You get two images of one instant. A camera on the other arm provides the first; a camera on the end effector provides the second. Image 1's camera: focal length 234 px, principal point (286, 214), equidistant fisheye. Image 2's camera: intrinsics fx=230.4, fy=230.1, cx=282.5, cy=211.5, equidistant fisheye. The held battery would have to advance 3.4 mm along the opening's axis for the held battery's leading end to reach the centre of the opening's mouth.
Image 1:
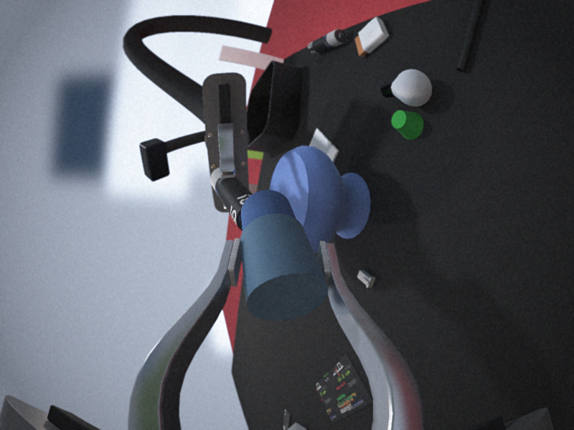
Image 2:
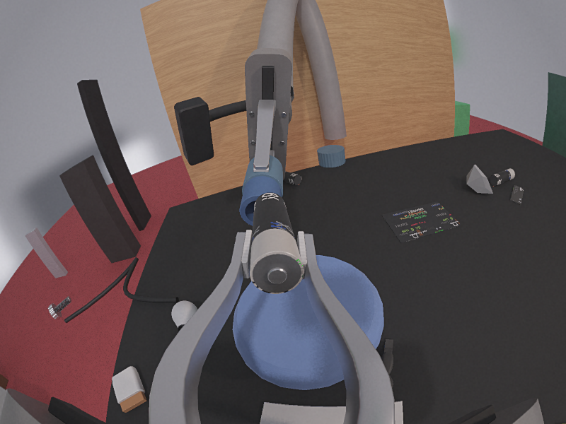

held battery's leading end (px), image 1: (252, 218)
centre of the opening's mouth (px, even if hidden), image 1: (266, 211)
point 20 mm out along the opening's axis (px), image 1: (261, 192)
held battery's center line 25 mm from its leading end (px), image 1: (237, 199)
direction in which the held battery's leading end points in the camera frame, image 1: [0.49, 0.46, -0.74]
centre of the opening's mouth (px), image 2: (260, 212)
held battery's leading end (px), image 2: (269, 207)
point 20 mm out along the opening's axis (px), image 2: (257, 235)
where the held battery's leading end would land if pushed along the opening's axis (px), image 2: (269, 203)
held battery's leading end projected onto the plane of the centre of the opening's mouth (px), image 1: (253, 222)
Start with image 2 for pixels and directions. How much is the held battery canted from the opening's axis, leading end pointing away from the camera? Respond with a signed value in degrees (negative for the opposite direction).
17
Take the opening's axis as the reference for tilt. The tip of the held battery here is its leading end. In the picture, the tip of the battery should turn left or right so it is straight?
right
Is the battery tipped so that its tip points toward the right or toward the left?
Its tip points toward the left.
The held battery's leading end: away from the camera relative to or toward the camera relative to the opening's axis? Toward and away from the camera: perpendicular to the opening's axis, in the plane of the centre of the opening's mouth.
toward
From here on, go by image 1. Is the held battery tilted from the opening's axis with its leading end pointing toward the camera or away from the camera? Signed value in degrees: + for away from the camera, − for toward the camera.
-2
